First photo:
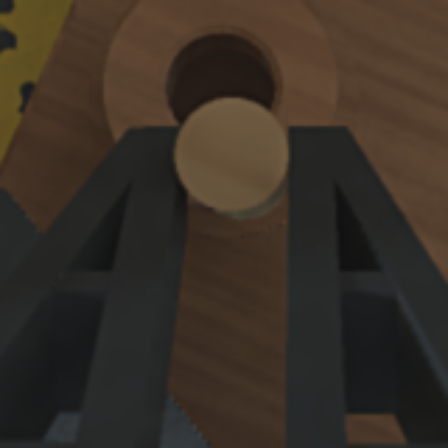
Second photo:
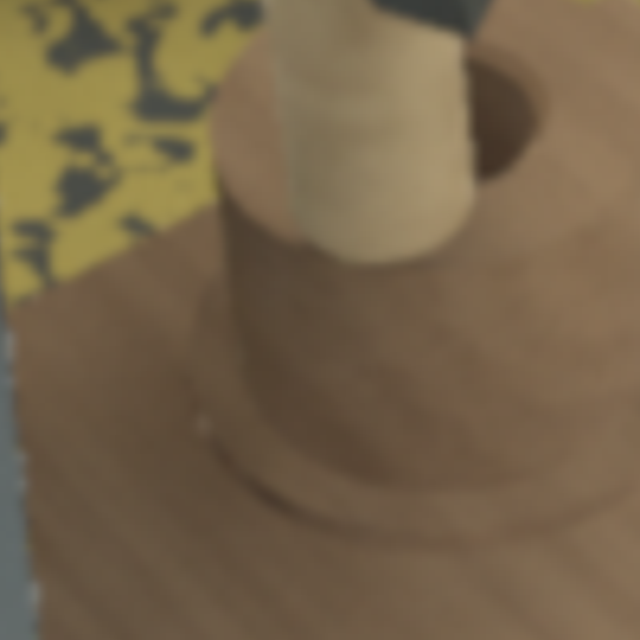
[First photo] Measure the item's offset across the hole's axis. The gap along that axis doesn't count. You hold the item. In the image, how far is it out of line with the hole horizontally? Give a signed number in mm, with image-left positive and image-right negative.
-1.7 mm
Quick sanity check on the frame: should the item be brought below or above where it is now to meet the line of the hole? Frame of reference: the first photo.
Above
